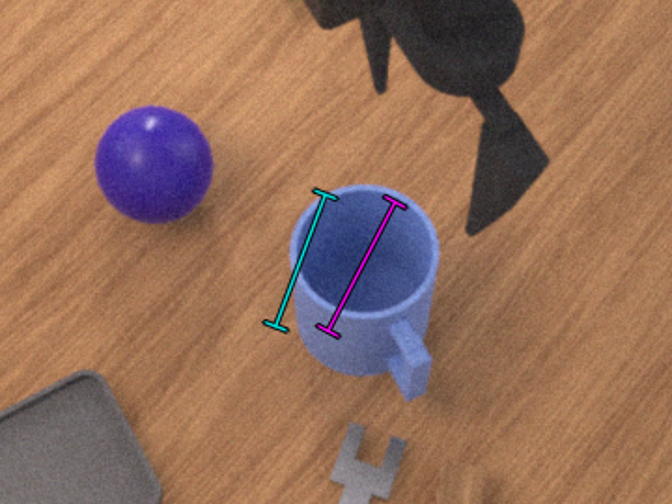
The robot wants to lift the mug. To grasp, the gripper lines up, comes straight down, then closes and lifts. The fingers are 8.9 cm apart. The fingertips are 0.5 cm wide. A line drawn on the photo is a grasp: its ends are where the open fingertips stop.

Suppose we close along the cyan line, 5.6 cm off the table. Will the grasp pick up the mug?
No
